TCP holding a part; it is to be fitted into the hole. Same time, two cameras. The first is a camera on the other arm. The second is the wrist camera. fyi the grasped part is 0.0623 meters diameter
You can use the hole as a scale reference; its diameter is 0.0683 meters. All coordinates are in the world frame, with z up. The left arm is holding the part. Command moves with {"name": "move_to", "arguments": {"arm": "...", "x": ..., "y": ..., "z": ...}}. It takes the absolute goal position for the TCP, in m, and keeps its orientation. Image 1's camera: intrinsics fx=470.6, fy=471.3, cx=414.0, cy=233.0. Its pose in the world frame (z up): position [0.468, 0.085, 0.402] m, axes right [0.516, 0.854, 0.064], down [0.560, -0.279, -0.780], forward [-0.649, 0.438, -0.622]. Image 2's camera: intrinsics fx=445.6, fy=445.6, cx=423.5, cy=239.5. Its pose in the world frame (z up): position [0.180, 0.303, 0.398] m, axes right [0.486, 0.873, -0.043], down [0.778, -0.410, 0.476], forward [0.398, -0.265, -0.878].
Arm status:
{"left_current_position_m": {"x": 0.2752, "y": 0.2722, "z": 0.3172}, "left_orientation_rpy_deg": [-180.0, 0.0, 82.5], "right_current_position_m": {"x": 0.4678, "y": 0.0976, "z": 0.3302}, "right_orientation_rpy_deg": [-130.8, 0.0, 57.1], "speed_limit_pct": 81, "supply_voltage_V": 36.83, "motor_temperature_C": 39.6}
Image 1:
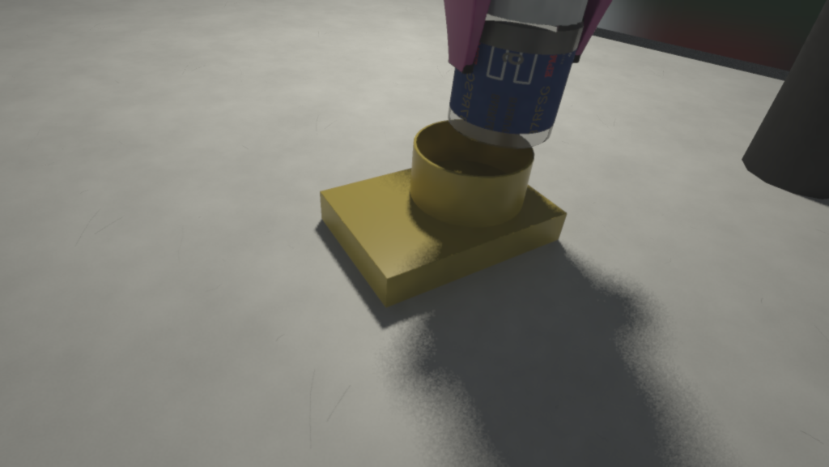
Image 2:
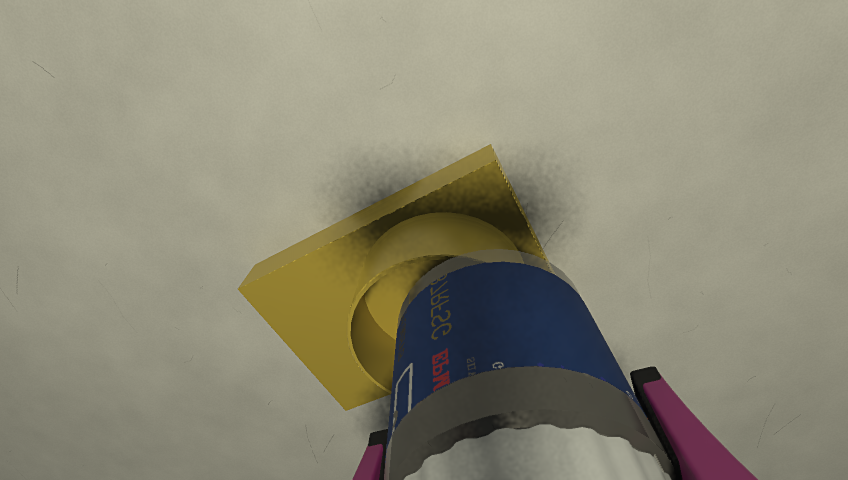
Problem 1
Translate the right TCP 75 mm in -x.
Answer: {"name": "move_to", "arguments": {"arm": "right", "x": 0.3928, "y": 0.0976, "z": 0.3302}}
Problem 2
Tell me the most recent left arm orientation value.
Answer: [-180.0, 0.0, 82.5]
